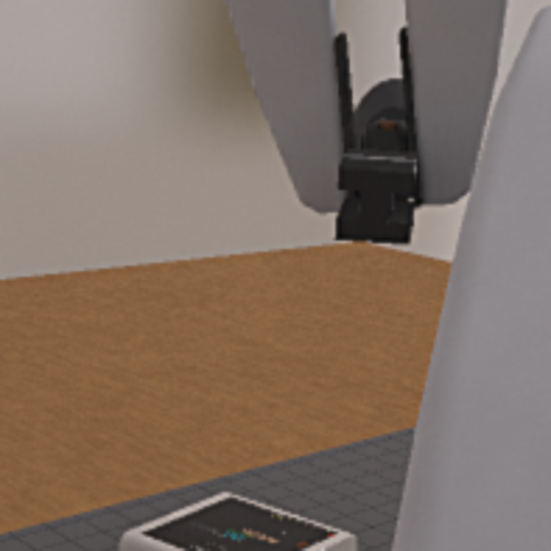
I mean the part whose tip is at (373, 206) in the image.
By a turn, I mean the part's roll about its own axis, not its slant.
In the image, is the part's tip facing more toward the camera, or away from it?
toward
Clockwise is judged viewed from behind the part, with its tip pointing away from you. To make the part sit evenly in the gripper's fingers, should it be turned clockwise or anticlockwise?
clockwise
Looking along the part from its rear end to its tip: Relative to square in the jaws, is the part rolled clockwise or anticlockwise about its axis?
anticlockwise
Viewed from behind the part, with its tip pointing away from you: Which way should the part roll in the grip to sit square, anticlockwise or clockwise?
clockwise
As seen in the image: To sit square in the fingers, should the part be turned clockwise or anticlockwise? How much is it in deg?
8° anticlockwise
